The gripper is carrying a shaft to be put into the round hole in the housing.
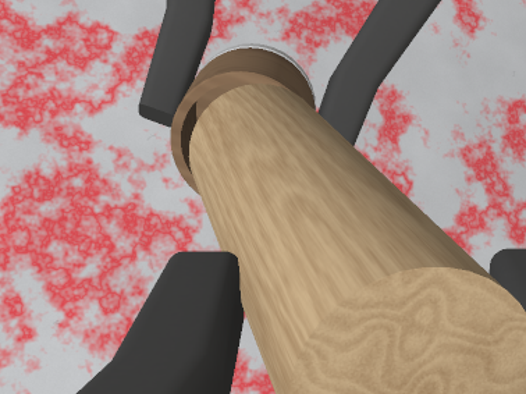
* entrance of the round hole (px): (242, 143)

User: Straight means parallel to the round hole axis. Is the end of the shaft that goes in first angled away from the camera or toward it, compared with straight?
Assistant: away

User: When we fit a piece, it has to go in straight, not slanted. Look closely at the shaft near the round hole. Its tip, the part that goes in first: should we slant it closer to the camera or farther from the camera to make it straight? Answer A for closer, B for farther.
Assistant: A

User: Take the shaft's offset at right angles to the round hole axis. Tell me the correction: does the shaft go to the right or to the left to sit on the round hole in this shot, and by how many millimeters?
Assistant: To the left, 3.5 millimeters

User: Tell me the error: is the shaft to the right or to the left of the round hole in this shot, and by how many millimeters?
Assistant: To the right, 3.5 millimeters

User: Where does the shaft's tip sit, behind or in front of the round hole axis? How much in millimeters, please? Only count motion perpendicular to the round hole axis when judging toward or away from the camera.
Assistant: 6.5 mm in front

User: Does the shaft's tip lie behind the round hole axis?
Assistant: no
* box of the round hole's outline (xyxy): [180, 82, 303, 200]
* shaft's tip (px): (258, 152)
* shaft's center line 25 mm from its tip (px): (285, 193)

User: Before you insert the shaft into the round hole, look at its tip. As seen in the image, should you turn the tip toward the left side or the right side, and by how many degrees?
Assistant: The right side, 13 degrees
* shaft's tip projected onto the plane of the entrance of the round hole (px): (265, 119)
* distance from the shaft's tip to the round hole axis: 7.4 mm
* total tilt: 14 degrees
